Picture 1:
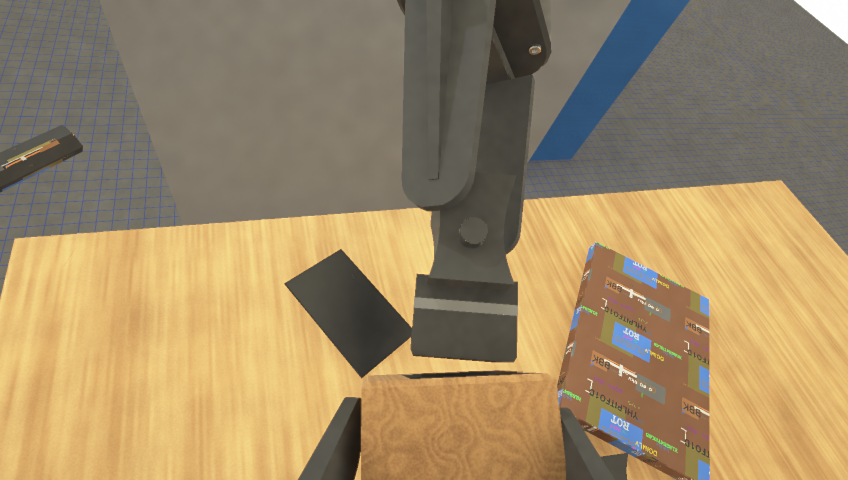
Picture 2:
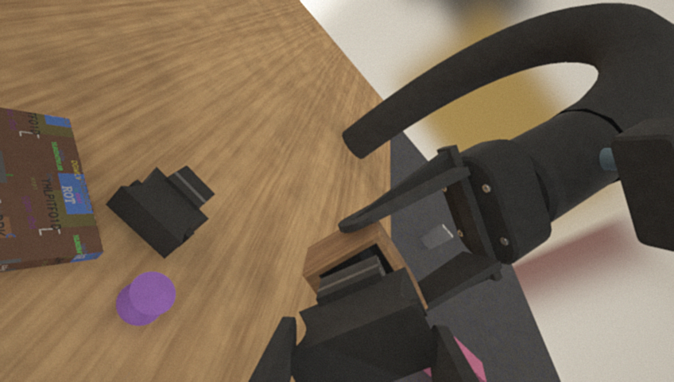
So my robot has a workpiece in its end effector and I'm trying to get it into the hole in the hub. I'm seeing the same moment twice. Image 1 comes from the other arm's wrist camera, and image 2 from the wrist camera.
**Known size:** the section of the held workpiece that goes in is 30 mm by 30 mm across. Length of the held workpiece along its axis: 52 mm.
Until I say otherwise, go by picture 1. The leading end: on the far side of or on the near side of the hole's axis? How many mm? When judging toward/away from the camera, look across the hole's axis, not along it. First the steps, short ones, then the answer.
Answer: Picture 1: leading end at (458, 359), hole at (460, 374)
Picture 2: leading end at (361, 292), hole at (364, 285)
Let g be the gap along the axis, d the offset away from picture 1's camera, and s the offset to the right in picture 1
s ≈ -0.5 mm
In picture 1 it looks 4.6 mm out along the axis: 1.0 g + 0.04 d = 4.6
In picture 2 it looks -1.9 mm across the axis (right is positive): -0.98 d - 0.21 s = -1.9
Solving: g = 4.5 mm, d = 2.0 mm
Answer: 2.0 mm to the far side

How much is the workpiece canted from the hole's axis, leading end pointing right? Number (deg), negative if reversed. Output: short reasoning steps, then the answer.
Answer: Leading end at (458, 359)
50 mm back along its center line: (465, 209)
If it were straight, that would be at (449, 208)
The difference has a component of 16.0 px right
At about 2.9 px/mm, that's 16.0 / 2.9 = 5.5 mm
Its tail end leans asin(5.5 / 50) = 6° that way, so its leading end points left
Answer: -6

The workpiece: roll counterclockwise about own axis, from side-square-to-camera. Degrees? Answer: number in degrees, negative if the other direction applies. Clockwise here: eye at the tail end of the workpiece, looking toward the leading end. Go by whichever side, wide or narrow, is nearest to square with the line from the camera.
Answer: 6

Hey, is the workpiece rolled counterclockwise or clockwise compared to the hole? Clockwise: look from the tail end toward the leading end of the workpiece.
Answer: clockwise

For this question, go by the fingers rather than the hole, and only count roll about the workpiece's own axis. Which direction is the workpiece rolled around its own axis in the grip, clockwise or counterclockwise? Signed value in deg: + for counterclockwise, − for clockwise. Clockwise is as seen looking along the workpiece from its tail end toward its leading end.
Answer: 27
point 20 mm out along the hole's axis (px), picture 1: (456, 308)
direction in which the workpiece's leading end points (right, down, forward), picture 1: [-0.08, 0.96, -0.28]
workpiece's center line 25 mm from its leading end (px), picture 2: (362, 318)
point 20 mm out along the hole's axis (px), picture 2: (367, 308)
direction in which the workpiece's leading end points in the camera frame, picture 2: [0.06, -0.15, 0.99]
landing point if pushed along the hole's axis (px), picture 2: (361, 287)
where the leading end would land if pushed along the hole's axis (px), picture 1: (459, 374)
